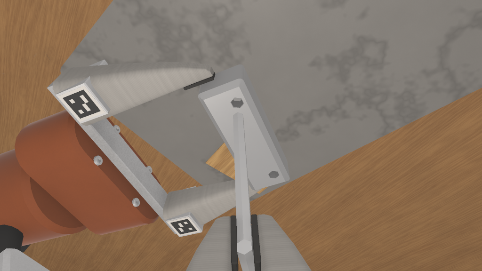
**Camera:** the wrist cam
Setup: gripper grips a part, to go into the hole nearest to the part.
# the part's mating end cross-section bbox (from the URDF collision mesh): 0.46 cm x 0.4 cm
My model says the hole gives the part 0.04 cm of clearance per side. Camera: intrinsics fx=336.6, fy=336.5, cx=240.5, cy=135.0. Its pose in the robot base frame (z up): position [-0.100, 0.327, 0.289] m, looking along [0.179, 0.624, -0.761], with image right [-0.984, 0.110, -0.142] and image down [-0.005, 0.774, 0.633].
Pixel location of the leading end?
[238, 116]
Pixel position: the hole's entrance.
[237, 103]
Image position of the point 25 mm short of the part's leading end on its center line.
[240, 156]
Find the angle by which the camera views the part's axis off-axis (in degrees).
35
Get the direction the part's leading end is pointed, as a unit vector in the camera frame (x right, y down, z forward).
[-0.04, -0.61, 0.79]
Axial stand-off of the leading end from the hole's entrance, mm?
8.5 mm
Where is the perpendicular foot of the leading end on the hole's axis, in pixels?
[236, 113]
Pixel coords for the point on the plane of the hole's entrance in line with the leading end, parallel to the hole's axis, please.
[238, 105]
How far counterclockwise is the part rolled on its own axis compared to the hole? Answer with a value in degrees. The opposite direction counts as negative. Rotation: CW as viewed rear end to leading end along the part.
-14
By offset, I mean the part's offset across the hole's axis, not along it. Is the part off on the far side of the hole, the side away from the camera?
Yes
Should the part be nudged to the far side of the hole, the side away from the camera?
No
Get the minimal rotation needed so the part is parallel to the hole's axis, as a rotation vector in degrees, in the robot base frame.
[1, 3, 0]
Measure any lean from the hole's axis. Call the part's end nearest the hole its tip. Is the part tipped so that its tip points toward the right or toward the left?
Its tip points toward the left.
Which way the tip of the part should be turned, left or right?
It should be turned to the right.
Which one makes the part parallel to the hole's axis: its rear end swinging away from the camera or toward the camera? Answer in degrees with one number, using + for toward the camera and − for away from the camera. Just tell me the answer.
+1
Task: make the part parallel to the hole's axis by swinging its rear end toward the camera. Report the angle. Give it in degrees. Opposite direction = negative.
+1
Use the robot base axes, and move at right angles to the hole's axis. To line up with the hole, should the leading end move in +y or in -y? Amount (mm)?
1.3 mm -y
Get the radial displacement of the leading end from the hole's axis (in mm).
1.4
